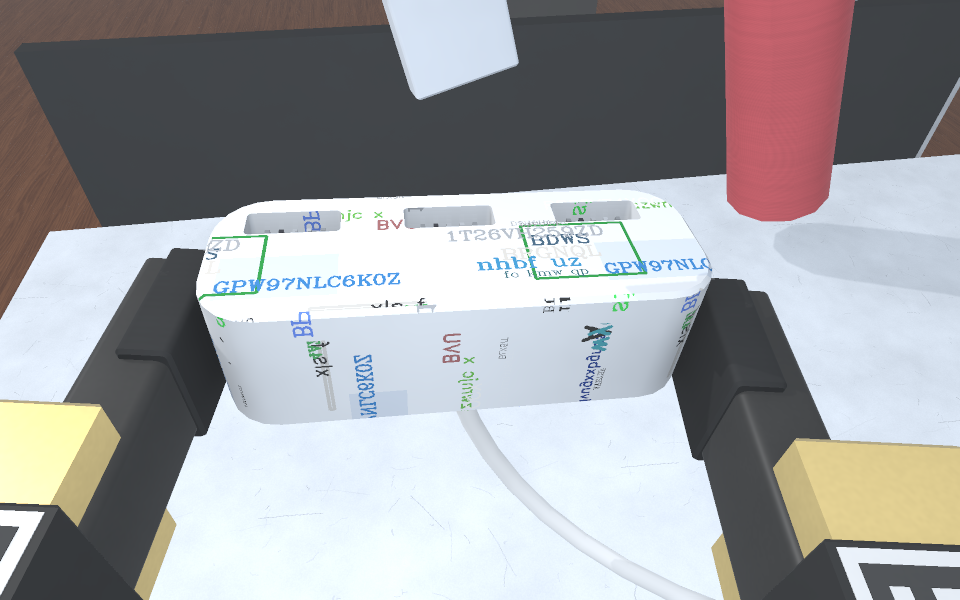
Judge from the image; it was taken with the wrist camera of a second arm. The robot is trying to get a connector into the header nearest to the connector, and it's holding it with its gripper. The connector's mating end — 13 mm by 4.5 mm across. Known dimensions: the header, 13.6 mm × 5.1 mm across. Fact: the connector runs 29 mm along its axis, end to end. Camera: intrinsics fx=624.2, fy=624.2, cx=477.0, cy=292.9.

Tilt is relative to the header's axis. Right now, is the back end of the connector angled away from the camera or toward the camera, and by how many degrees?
Away from the camera, 5 degrees
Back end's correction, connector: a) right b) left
a
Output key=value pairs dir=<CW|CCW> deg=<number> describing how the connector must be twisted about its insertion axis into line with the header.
dir=CW deg=10
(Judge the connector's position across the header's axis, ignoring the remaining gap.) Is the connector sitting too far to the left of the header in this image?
No
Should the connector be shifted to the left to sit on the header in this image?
Yes
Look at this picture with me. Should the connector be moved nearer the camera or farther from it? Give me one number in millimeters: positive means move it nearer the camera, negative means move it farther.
-4 mm
